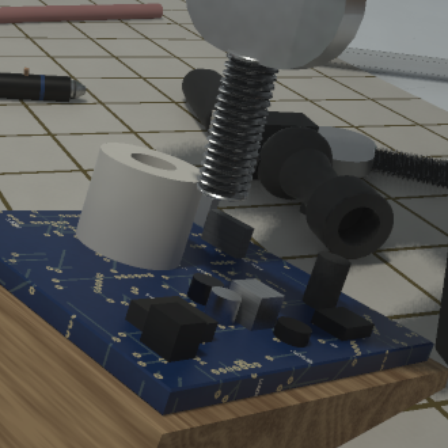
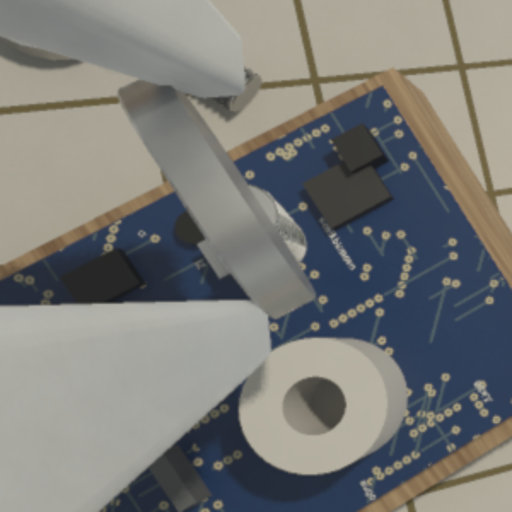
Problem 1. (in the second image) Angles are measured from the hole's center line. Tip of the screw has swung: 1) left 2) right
1
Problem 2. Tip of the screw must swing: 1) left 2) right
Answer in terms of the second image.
2
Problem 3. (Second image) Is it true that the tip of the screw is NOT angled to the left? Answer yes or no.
no
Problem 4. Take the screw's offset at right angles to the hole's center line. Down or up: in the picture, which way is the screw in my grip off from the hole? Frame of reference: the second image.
up
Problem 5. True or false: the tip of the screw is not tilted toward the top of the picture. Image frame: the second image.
True
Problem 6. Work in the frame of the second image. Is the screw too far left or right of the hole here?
left
